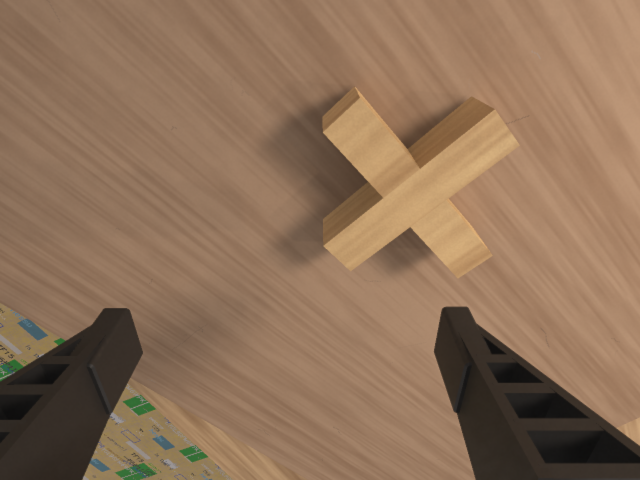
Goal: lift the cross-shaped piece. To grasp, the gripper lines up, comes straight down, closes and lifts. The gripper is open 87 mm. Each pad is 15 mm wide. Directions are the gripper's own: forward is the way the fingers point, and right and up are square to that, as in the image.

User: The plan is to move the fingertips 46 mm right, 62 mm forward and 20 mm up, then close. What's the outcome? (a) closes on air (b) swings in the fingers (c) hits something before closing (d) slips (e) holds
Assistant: e

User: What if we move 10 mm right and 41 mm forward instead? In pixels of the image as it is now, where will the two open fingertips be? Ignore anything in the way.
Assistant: (208, 256) and (436, 255)

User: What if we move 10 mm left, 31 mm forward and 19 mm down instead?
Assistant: (155, 311) and (383, 310)

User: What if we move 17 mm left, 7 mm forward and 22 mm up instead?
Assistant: (70, 253) and (381, 252)
